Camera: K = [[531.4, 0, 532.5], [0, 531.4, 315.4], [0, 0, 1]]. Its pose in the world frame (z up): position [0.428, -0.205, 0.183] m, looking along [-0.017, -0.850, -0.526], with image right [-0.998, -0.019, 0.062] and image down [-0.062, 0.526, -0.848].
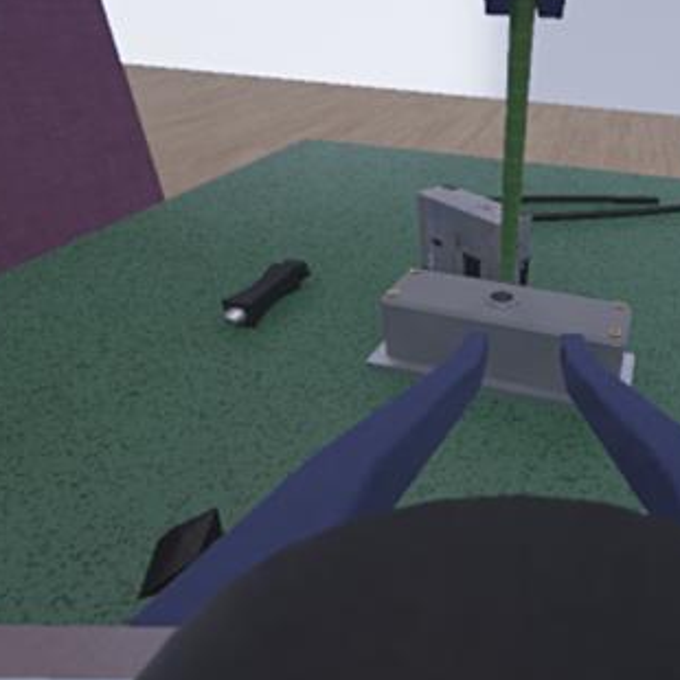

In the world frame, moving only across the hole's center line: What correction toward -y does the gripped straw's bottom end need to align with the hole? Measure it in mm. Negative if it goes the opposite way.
0.2
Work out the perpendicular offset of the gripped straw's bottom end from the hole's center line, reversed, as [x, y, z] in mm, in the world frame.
[2.1, -0.2, 0.0]
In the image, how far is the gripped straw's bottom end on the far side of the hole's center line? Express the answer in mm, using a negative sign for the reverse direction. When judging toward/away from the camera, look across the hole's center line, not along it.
-0.3
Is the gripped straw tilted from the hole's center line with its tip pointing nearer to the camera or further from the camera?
Further
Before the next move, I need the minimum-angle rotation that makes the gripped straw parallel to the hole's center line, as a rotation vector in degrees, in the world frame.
[21, 2, 0]
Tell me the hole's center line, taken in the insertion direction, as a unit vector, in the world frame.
[0.00, 0.00, -1.00]
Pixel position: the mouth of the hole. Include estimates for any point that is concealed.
(501, 296)
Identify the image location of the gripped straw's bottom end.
(507, 274)
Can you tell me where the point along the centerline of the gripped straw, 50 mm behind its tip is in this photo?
(512, 183)
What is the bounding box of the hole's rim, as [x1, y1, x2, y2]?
[490, 291, 513, 302]
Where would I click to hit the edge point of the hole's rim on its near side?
(501, 302)
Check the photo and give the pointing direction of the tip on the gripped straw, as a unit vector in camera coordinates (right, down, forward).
[-0.08, 0.61, 0.79]
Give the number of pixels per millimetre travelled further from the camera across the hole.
1.1
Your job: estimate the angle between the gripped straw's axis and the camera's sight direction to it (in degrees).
42°
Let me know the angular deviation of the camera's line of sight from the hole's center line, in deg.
60°
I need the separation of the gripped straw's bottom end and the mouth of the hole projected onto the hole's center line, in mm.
11.8 mm
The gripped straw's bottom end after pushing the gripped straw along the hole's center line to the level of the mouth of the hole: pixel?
(506, 297)
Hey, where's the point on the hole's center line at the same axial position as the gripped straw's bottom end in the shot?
(502, 273)
